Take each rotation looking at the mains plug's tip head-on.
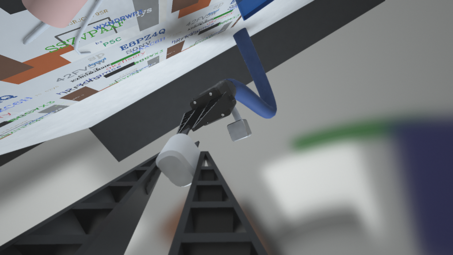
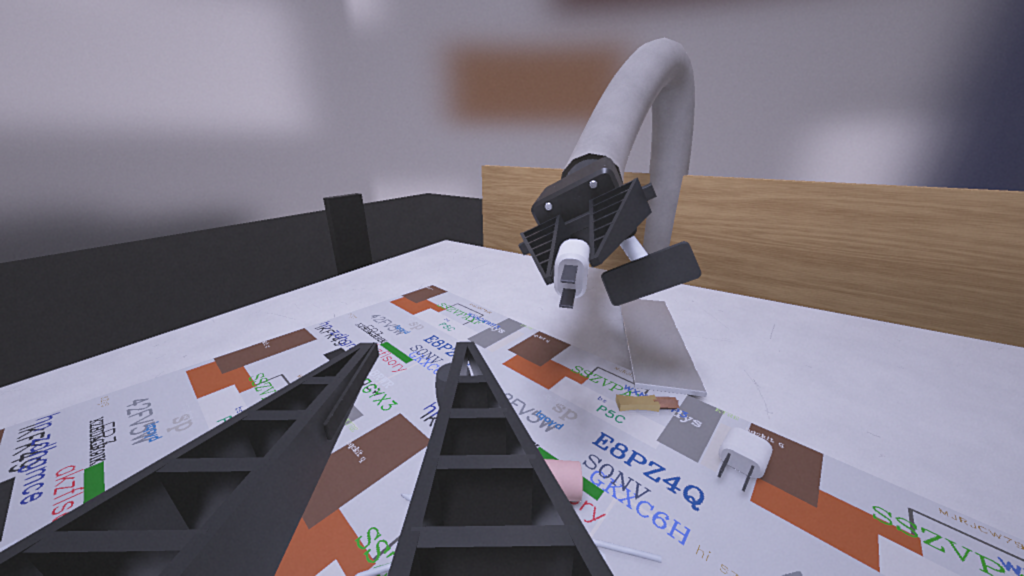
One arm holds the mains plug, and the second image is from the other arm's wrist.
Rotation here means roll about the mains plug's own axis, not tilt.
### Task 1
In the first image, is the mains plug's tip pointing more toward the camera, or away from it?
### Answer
away
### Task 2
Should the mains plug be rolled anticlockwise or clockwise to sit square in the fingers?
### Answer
anticlockwise
